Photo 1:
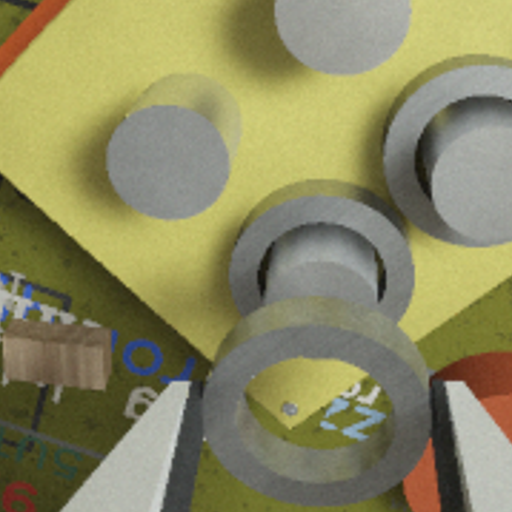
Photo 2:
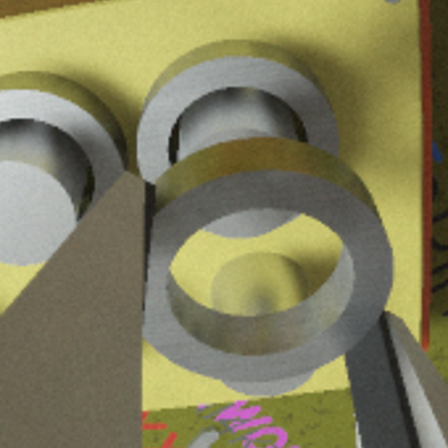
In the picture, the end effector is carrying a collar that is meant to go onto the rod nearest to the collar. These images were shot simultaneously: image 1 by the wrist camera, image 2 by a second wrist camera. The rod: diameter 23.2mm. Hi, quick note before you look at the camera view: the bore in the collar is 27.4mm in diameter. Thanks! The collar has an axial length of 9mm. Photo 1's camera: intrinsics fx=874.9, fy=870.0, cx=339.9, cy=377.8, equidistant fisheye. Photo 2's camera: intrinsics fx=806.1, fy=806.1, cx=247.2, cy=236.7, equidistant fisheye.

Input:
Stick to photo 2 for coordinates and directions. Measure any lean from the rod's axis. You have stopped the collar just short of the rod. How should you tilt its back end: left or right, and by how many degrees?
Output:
Left, 2.2°
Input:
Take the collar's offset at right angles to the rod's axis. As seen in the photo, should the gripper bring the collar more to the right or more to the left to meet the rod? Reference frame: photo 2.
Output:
It should bring it more to the left.
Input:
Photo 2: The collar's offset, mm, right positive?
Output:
1.5 mm
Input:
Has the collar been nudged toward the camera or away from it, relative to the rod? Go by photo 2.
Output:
Toward it
